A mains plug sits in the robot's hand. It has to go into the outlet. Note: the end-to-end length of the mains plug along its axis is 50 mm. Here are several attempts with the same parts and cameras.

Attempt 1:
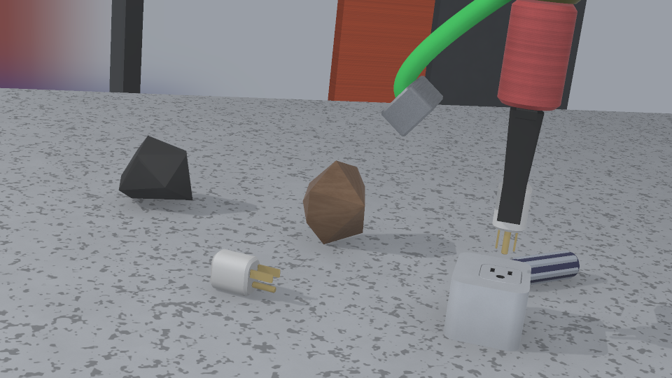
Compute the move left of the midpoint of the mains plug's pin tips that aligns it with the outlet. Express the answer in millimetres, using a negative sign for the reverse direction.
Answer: 0.0
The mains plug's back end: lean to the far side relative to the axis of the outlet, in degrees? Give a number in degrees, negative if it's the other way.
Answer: 0
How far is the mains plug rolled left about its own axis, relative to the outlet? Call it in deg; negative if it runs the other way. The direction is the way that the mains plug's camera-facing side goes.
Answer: 0
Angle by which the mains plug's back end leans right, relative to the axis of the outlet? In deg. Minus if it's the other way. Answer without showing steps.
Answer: 0
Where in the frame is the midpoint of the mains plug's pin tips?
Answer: (504, 251)
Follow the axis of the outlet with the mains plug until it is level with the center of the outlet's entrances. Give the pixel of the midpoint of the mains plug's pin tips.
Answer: (500, 273)
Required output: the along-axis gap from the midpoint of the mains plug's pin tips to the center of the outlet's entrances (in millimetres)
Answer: 17.8

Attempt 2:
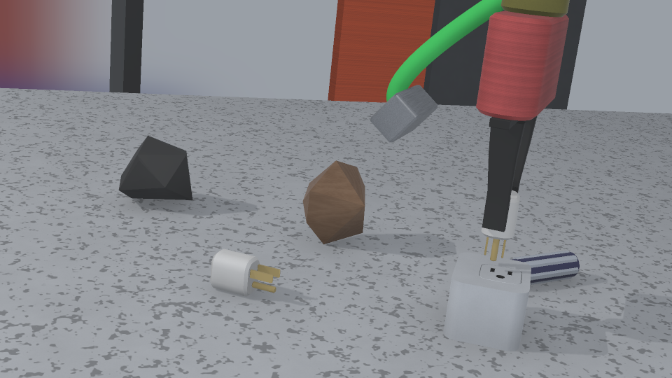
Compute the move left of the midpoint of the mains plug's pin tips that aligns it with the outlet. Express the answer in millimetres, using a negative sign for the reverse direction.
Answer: -7.2
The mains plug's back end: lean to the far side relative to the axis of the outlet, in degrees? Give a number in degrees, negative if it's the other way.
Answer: 0
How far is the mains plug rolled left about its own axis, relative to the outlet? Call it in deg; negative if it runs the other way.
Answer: -2
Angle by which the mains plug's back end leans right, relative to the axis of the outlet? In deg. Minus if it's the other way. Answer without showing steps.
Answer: 0
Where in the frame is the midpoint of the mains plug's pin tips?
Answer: (493, 257)
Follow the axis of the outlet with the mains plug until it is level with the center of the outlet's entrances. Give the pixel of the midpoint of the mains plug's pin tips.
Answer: (491, 267)
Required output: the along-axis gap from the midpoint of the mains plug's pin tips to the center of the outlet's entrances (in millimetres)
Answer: 8.0

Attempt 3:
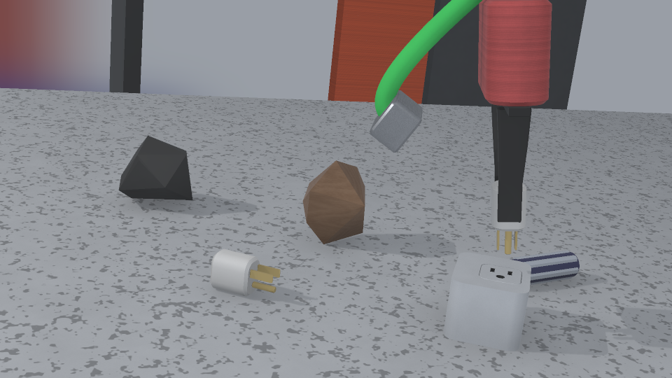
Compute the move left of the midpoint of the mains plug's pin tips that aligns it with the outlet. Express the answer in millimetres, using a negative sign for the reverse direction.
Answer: 1.8
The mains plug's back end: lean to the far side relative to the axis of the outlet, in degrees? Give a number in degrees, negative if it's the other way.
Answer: 1
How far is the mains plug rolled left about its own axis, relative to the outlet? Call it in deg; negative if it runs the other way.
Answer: -8
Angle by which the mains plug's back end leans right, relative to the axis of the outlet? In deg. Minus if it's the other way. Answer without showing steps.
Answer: -8
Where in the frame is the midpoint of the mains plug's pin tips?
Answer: (507, 251)
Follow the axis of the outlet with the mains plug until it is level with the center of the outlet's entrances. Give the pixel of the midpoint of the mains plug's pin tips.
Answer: (503, 274)
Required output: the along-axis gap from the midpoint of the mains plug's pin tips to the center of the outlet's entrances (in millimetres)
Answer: 18.1

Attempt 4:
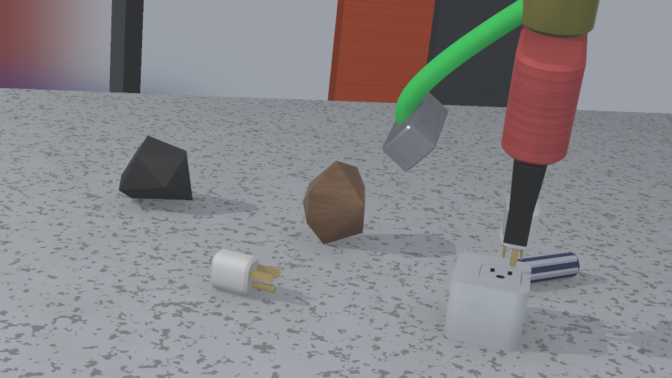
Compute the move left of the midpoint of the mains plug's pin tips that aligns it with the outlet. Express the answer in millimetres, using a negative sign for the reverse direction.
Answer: 6.5
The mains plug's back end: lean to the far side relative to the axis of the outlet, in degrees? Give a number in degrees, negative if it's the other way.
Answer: -16
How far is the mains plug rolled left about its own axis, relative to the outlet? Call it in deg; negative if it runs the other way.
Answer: -7
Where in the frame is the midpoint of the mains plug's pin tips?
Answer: (512, 260)
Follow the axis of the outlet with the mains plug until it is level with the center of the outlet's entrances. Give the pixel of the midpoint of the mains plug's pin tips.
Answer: (509, 274)
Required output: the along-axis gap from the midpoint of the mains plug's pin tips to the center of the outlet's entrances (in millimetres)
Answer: 11.1

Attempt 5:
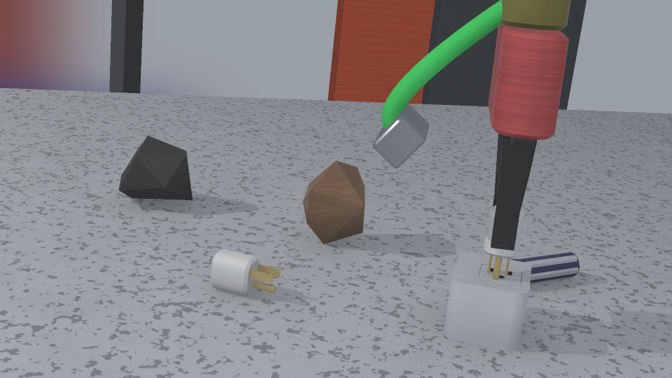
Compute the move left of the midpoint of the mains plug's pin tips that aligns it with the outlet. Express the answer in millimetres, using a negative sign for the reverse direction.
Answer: -2.8
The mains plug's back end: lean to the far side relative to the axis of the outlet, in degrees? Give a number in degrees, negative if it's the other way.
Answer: 0
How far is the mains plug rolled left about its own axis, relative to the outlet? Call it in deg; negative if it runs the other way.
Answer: 2
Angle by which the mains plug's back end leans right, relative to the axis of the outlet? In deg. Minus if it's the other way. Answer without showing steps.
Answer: 0
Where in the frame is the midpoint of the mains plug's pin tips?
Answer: (496, 275)
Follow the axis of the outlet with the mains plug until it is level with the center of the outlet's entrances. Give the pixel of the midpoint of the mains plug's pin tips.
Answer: (496, 276)
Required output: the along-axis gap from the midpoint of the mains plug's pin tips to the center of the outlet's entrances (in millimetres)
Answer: 0.1
